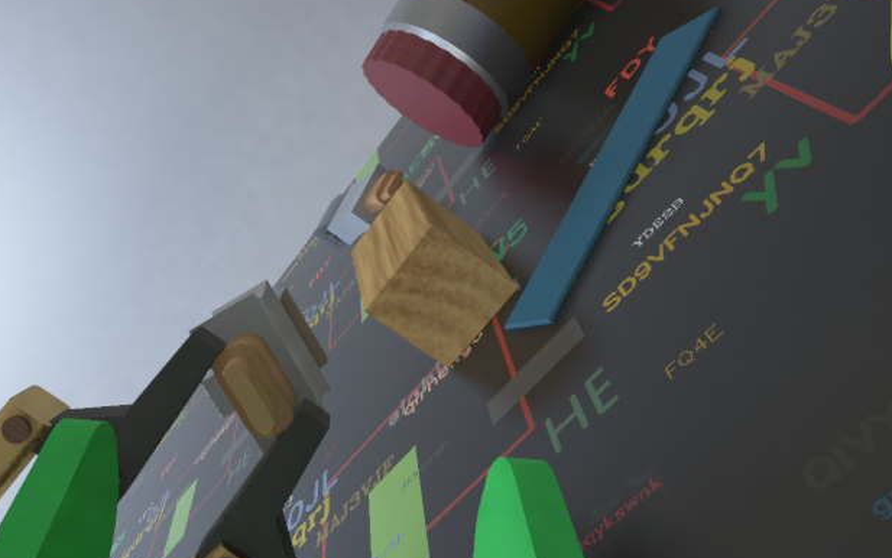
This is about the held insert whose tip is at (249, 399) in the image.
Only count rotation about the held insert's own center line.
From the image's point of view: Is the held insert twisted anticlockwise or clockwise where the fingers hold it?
Clockwise
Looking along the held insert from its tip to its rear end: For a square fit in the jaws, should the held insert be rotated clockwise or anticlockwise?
Anticlockwise
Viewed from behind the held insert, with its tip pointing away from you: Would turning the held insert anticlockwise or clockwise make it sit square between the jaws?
Clockwise
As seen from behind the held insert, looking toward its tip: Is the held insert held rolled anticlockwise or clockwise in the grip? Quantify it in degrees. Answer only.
Anticlockwise, 25°
